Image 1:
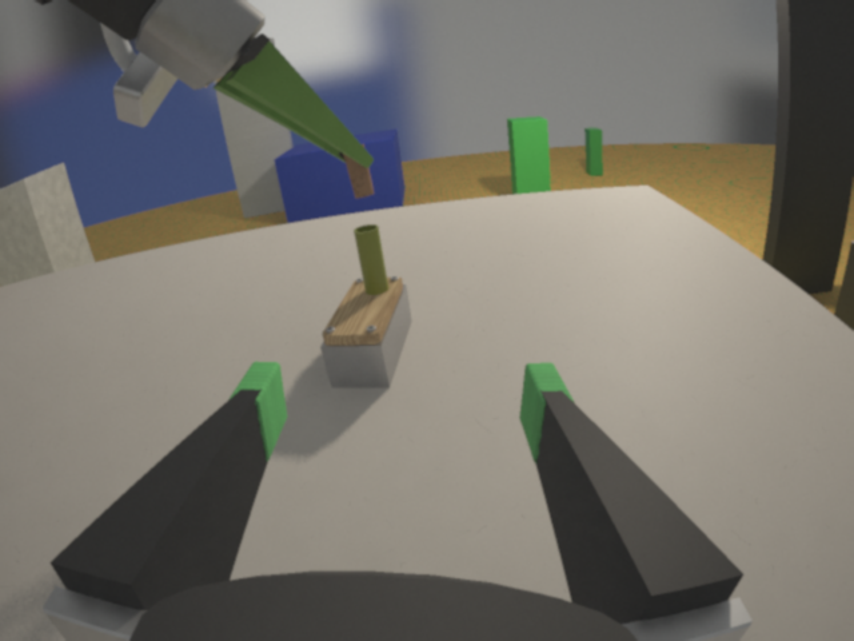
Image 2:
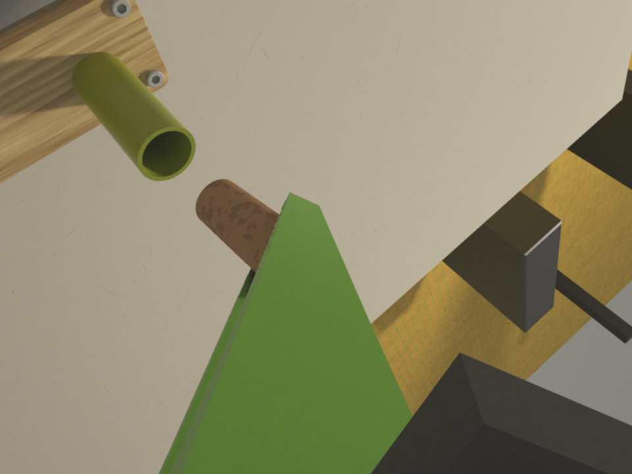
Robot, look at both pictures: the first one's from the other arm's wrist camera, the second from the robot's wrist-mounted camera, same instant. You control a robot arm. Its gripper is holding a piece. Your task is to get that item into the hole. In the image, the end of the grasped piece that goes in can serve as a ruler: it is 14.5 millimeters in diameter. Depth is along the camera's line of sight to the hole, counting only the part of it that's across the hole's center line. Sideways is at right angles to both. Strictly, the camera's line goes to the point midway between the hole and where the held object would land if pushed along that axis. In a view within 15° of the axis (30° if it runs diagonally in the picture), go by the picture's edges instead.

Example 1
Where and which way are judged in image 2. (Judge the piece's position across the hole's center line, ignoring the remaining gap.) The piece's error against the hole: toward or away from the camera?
Away
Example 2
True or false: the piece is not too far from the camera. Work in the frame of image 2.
False
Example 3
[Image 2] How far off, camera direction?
2.8 mm too far from the camera.
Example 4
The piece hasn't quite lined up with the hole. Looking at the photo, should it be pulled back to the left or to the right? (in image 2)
It should be pulled back to the left.
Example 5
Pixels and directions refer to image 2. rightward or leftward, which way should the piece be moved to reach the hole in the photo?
leftward
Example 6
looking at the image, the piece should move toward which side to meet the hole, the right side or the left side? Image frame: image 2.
the left side
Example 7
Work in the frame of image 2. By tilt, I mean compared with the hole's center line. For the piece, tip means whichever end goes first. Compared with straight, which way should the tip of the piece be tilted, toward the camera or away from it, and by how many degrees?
Toward the camera, 4.6°
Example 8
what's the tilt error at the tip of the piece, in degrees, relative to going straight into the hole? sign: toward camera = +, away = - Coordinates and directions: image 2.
-4.6°
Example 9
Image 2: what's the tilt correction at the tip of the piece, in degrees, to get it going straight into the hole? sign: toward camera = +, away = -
+4.6°
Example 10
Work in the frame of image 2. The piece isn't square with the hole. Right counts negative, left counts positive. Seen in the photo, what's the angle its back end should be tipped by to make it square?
6.2°
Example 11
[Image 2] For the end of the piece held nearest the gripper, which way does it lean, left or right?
right
